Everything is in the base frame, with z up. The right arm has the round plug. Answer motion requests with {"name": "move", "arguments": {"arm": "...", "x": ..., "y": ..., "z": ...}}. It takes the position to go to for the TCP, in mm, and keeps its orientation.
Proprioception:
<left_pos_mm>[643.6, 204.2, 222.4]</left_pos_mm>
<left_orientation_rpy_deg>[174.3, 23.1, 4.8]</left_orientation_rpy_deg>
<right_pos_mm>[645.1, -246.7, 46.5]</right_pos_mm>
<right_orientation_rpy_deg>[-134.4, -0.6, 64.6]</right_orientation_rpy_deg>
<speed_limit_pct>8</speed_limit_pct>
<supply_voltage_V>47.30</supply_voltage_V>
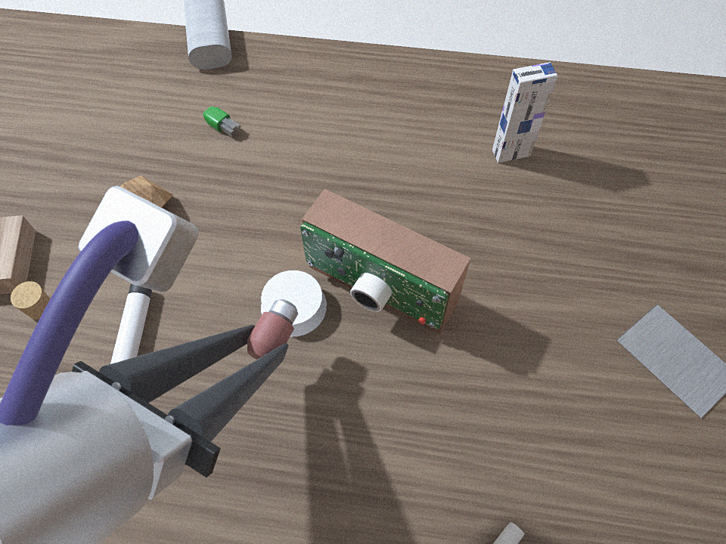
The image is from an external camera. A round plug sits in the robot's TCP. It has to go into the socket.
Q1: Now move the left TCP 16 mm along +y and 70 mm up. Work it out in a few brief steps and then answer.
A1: Now at [643.6, 204.2, 222.4]
Move by [0.0, 16.0, 70.0]
x: 643.6 + 0.0 = 643.6
y: 204.2 + 16.0 = 220.2
z: 222.4 + 70.0 = 292.4
So: {"name": "move", "arguments": {"arm": "left", "x": 643.6, "y": 220.2, "z": 292.4}}
